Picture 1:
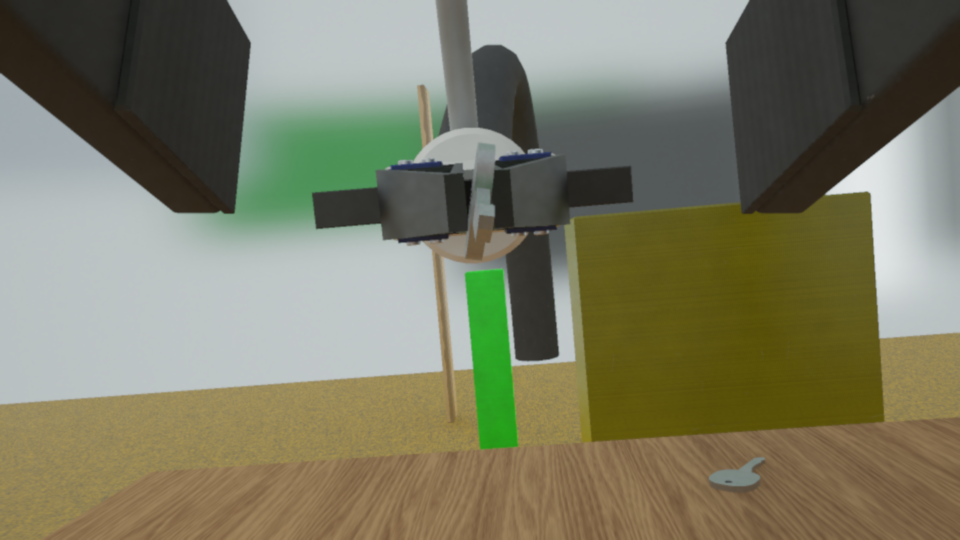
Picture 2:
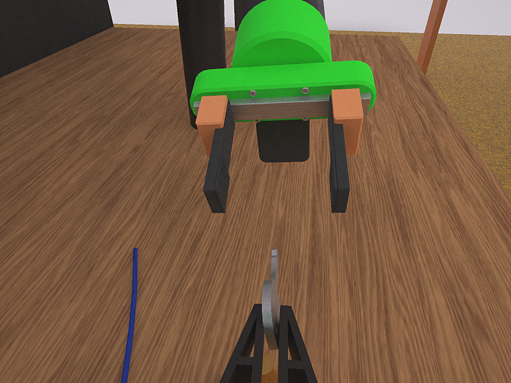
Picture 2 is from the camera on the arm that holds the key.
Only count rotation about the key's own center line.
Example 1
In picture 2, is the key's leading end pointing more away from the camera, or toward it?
Away
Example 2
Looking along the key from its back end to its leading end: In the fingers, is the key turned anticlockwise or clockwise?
Anticlockwise
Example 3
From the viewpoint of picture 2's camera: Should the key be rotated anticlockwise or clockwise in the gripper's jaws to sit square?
Clockwise
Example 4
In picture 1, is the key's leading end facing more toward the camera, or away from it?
Toward
